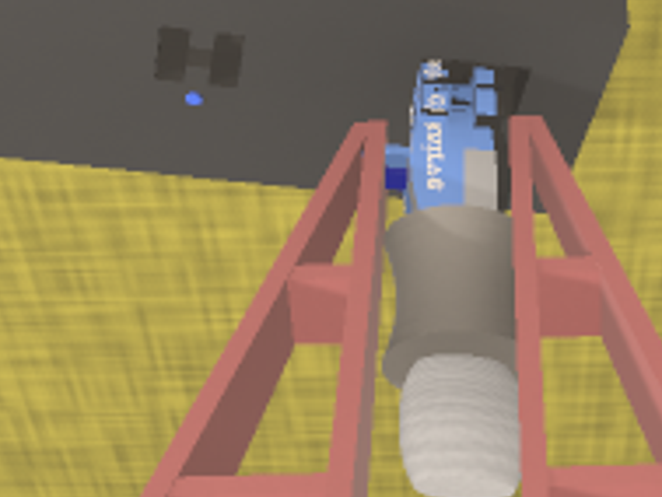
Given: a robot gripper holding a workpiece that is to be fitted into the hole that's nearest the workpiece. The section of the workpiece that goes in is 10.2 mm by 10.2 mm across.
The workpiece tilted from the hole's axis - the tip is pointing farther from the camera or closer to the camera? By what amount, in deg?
2° farther
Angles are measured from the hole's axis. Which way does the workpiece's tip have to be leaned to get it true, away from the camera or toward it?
Toward
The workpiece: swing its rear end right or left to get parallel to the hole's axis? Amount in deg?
0°
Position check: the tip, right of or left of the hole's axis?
Left
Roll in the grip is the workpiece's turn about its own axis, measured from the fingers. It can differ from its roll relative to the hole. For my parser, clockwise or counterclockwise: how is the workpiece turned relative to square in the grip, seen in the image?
clockwise
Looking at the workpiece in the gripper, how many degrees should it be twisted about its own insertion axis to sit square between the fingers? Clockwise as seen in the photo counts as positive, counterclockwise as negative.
-12°
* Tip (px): (454, 87)
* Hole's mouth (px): (482, 89)
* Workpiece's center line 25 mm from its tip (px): (458, 251)
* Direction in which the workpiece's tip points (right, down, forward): [-0.02, -0.65, 0.76]
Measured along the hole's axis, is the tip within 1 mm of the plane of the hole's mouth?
Yes
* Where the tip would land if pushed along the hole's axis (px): (454, 85)
